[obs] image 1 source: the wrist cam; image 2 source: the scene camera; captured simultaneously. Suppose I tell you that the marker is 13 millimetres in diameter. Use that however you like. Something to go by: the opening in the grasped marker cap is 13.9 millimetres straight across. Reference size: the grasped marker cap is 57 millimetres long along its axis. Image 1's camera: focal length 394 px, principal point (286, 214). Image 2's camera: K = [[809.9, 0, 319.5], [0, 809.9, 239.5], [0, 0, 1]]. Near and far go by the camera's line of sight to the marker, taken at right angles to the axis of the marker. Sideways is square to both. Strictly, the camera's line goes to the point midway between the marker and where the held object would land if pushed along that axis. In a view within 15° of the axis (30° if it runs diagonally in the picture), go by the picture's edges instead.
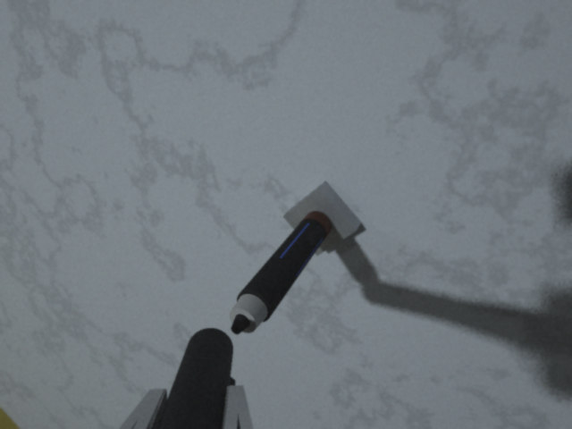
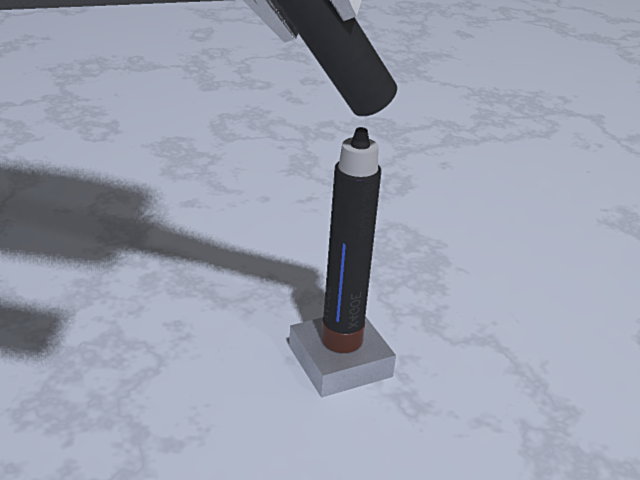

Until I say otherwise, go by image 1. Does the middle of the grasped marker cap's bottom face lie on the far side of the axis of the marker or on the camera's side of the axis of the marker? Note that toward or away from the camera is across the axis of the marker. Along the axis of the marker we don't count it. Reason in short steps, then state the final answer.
Image 1: leading end at (210, 349), marker at (235, 330)
Image 2: leading end at (374, 98), marker at (361, 129)
Let g be the gap along the axis, d the offset away from image 1's camera, and s the offset to the right in image 1
s ≈ -2.7 mm
In image 1 it looks 10.1 mm out along the axis: 0.8 g + 0.59 d + 0.01 s = 10.1
In image 2 it looks 3.2 mm across the axis (right is positive): 0.73 d - 0.68 s = 3.2
Solving: g = 11.3 mm, d = 1.9 mm
=> Far side
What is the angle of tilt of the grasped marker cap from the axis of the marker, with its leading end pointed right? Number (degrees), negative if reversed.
-12
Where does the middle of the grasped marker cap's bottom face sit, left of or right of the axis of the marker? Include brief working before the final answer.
Leading end at (210, 349), marker at (235, 330)
Gap along the axis ≈ 11.3 mm
Pushed straight on, it lands at (227, 327)
Its miss has a component of 7.5 px left
Scale that way ≈ 2.72 px/mm
Offset = 7.5 / 2.72 = 2.8 mm
=> Left
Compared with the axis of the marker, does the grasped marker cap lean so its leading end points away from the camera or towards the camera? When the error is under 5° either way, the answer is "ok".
Away
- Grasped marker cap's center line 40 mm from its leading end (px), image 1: (192, 423)
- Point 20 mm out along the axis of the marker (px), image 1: (203, 371)
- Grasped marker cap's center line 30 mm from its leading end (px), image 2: (325, 23)
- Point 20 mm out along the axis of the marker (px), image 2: (367, 70)
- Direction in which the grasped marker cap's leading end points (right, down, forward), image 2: [0.51, 0.61, 0.61]
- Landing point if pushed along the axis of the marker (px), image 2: (371, 131)
